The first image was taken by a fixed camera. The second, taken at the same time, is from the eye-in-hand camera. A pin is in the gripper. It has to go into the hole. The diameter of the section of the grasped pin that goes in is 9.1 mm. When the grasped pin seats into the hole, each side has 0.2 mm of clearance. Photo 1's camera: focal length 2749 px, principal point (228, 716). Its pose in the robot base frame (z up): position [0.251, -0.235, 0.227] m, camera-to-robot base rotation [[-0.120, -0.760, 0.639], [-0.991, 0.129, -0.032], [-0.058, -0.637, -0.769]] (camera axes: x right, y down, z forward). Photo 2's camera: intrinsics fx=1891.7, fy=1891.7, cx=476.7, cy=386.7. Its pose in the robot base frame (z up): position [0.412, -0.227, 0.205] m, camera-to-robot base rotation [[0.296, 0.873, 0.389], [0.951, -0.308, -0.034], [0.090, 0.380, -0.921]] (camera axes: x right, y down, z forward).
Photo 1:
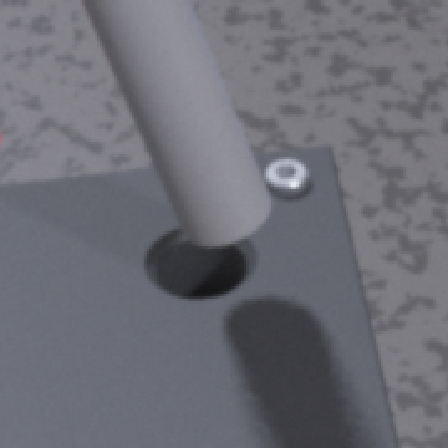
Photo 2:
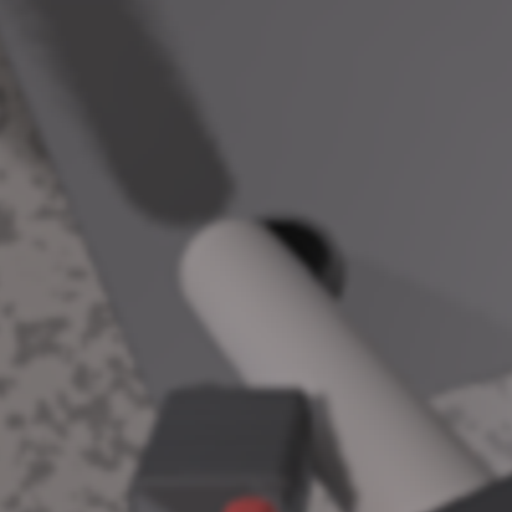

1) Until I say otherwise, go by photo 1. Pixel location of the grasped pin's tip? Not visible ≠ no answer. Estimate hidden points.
(227, 215)
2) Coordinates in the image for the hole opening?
(200, 261)
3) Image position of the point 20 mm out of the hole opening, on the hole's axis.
(186, 101)
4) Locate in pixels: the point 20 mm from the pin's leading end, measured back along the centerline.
(156, 49)
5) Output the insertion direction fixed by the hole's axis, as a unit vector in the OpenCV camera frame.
[0.06, 0.64, 0.77]
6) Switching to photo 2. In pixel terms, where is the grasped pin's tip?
(233, 271)
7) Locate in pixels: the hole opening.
(282, 273)
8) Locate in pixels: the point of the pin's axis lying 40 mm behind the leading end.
(383, 454)
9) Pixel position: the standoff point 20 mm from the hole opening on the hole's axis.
(280, 354)
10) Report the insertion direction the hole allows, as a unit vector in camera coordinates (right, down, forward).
[-0.09, -0.38, 0.92]
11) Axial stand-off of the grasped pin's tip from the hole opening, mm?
9 mm
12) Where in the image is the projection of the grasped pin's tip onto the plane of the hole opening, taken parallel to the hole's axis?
(236, 238)
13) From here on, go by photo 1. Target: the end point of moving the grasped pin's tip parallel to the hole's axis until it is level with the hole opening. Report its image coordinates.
(232, 286)
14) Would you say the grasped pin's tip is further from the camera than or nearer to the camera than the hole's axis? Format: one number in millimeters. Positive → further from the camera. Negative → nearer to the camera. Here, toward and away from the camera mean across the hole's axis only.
-4
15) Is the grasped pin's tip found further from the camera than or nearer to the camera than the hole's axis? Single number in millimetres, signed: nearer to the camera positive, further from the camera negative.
4
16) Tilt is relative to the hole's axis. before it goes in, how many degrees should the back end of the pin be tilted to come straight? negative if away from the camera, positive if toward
+4°
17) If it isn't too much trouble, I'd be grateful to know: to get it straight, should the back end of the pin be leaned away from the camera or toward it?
Toward
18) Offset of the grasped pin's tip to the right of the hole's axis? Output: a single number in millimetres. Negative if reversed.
3
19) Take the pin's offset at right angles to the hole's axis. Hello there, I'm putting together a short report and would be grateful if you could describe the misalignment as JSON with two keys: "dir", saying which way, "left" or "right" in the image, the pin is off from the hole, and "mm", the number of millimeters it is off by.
{"dir": "right", "mm": 3}
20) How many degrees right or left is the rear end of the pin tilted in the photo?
15° left.
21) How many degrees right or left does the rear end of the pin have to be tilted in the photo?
15° right.
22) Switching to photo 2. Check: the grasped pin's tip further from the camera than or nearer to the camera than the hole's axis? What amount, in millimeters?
Nearer, 3 mm
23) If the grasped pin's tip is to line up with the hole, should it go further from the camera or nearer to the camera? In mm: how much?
Further, 3 mm
